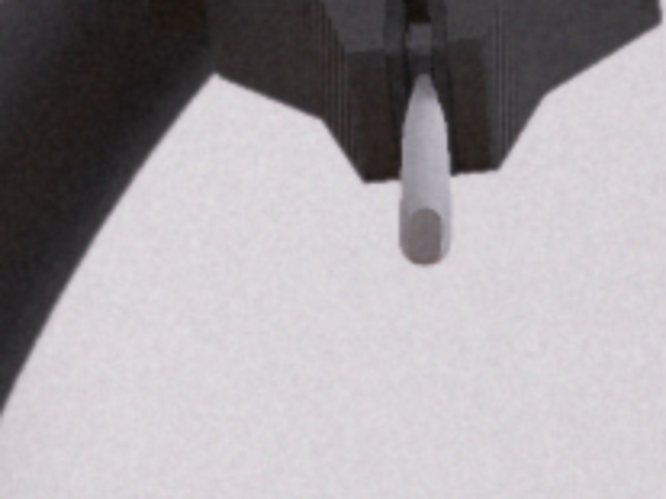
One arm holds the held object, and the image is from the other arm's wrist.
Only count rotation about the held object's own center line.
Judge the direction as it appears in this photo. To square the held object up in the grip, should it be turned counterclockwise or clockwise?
counterclockwise

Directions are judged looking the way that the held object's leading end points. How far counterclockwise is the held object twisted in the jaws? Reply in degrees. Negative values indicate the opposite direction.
6

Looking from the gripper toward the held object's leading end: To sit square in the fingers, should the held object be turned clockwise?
yes
